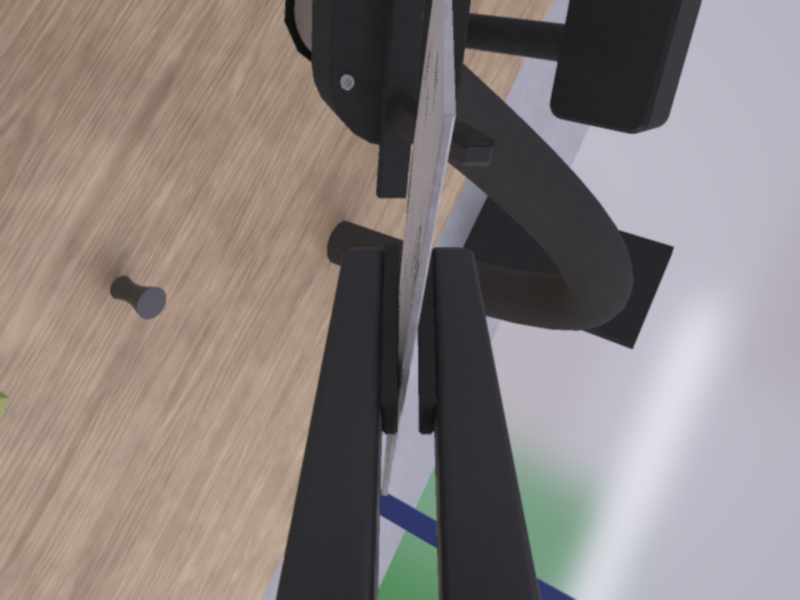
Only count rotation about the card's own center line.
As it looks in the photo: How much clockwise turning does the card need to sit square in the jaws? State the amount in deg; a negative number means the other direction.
-7
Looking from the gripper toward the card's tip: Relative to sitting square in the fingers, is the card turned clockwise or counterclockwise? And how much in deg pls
clockwise, 7°
